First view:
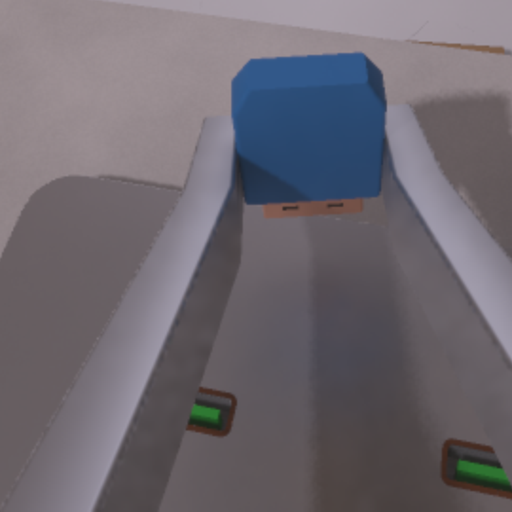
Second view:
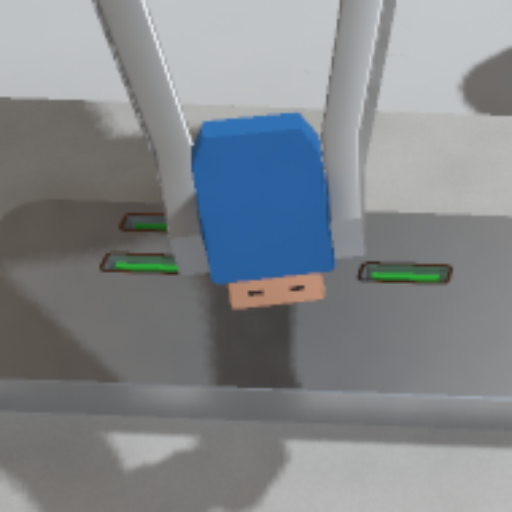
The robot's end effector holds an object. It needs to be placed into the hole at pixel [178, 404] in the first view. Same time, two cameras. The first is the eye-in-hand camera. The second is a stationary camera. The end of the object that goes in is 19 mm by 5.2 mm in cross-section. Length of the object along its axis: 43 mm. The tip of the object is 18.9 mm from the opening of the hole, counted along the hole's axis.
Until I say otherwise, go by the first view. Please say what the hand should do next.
Roll the object 14 deg clockwise, as seen from its upper end. Move the object 31.5 mm left and 23.2 mm to the near side. Then push it straight in.
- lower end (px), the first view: (312, 203)
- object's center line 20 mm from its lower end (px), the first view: (310, 148)
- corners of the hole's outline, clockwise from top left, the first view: (133, 379), (232, 399), (225, 431), (123, 410)
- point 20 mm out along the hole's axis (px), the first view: (162, 366)
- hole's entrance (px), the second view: (405, 273)
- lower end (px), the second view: (278, 297)
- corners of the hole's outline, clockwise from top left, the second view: (365, 264), (449, 267), (445, 282), (360, 279)
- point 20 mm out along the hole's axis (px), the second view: (397, 201)
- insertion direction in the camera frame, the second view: [-0.02, 0.79, 0.61]
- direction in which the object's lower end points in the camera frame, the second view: [-0.02, 0.79, 0.61]
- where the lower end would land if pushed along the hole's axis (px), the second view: (289, 366)
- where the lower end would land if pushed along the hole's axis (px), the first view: (314, 248)
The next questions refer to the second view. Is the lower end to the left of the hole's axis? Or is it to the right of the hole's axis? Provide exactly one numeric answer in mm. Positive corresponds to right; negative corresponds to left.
-27.5
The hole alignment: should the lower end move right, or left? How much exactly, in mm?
27.5 mm right
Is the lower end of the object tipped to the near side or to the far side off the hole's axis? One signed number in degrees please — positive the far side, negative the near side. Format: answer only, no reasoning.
0
